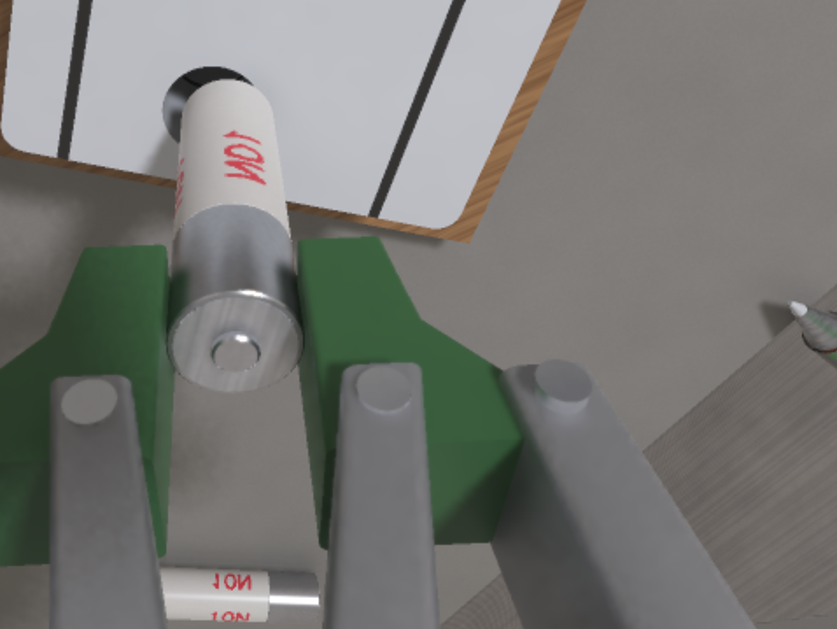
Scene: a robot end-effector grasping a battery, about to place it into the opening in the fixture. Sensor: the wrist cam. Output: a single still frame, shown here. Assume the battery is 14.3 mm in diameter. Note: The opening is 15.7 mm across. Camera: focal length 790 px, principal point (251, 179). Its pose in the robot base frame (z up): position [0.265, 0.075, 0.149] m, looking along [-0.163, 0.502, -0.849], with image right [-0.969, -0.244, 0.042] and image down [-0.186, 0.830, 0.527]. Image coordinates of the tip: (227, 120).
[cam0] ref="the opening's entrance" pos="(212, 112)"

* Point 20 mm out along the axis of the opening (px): (212, 179)
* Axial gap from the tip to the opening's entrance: 1 mm
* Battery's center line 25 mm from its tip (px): (230, 210)
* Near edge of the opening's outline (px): (211, 66)
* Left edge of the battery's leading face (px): (181, 121)
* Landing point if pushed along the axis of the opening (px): (227, 116)
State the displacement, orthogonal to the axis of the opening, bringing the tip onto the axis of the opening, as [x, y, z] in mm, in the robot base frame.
[2.4, -0.2, 0.0]
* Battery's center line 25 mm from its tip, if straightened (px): (230, 210)
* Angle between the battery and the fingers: 5°
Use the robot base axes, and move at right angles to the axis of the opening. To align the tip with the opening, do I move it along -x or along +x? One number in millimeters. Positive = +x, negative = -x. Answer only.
2
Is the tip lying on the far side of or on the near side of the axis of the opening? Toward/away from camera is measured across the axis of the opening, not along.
Far side
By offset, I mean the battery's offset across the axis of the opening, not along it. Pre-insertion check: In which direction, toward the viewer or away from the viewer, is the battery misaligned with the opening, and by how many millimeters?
Away from the viewer, 1 mm
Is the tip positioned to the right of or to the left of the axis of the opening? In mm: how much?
2 mm right
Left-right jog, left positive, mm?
2 mm
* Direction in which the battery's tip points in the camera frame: [-0.04, -0.53, 0.85]
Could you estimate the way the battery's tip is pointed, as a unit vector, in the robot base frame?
[0.00, 0.00, -1.00]
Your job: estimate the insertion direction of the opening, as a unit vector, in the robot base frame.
[0.00, 0.00, -1.00]
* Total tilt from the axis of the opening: 0°
